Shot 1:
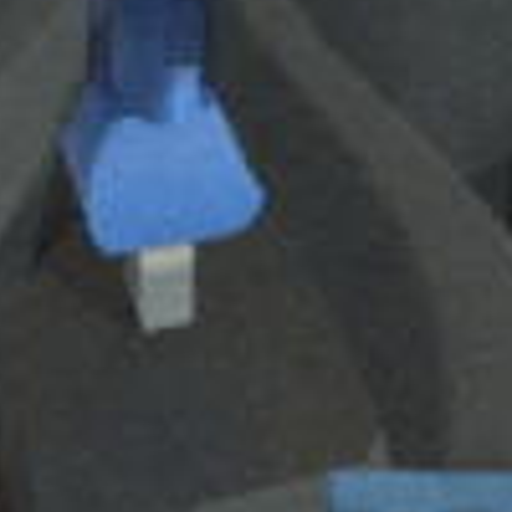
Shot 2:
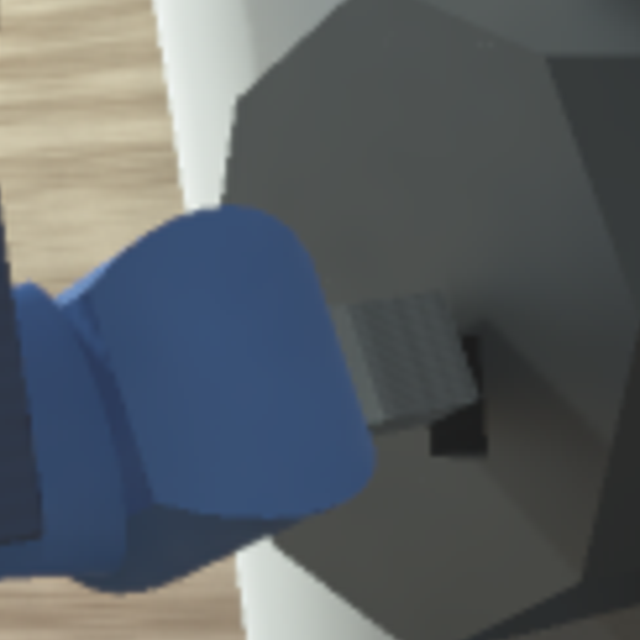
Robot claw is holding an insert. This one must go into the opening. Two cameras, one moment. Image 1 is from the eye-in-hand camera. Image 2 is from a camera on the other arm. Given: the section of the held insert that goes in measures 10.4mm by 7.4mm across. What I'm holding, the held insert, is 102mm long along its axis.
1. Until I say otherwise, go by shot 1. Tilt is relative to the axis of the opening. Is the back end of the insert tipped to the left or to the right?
left
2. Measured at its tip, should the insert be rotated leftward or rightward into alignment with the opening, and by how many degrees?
Leftward, 2°
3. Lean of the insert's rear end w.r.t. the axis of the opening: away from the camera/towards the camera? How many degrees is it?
away, 2°
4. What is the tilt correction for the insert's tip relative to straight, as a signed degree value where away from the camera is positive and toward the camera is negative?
+2°
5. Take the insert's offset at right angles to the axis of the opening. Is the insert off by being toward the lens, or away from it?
Toward the lens, 3.8 mm.
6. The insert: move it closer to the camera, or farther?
Farther
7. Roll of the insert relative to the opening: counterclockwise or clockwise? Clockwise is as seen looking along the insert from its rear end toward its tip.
counterclockwise
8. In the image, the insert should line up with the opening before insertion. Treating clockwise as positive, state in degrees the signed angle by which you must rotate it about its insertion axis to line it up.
+19°
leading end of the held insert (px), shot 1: (158, 305)
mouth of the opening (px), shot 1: (159, 295)
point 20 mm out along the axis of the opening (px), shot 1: (162, 189)
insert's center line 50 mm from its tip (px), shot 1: (153, 11)
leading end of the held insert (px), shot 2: (437, 357)
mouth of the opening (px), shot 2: (454, 397)
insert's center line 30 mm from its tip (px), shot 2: (164, 409)
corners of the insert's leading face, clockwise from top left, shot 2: (397, 318), (443, 292), (478, 397), (431, 421)
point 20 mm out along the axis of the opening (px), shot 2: (275, 424)
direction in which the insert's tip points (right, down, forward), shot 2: [0.71, -0.16, 0.68]
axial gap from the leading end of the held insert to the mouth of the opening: 1.5 mm
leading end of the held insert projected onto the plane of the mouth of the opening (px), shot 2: (450, 355)
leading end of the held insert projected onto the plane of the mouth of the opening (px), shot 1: (158, 313)
